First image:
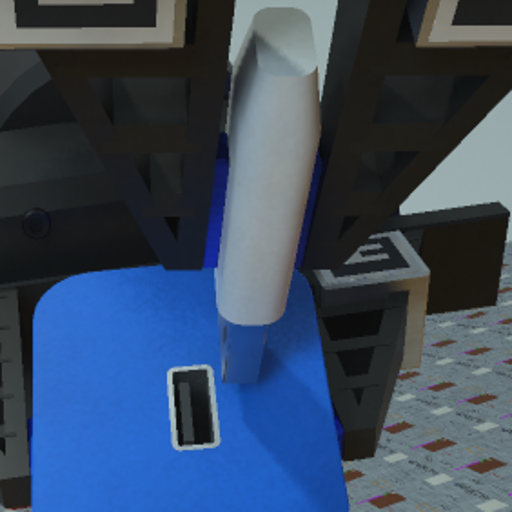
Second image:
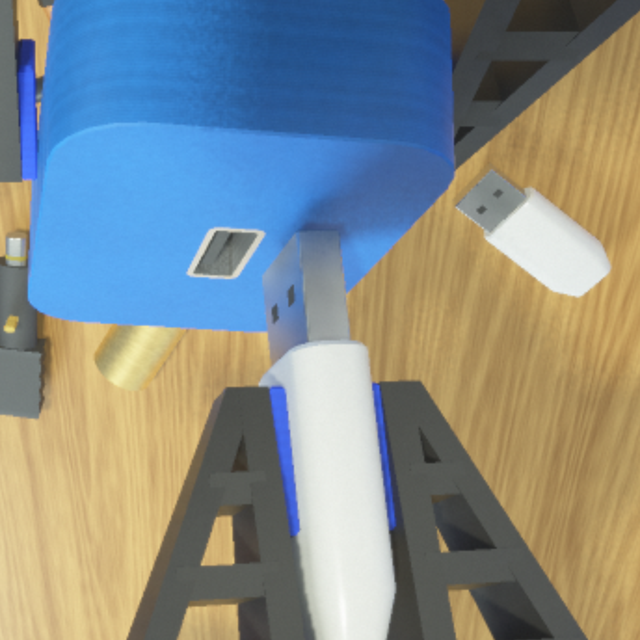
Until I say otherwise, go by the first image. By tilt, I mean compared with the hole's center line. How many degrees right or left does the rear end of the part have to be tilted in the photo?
6° left.

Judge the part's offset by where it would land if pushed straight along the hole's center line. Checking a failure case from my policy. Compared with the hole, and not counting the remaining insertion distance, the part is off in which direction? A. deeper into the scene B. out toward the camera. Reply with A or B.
A

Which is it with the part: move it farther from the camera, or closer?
Move it closer to the camera, 7.4 mm.

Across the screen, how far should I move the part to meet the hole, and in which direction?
5.8 mm to the left

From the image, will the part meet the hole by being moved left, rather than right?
Yes

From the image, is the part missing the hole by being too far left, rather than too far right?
No
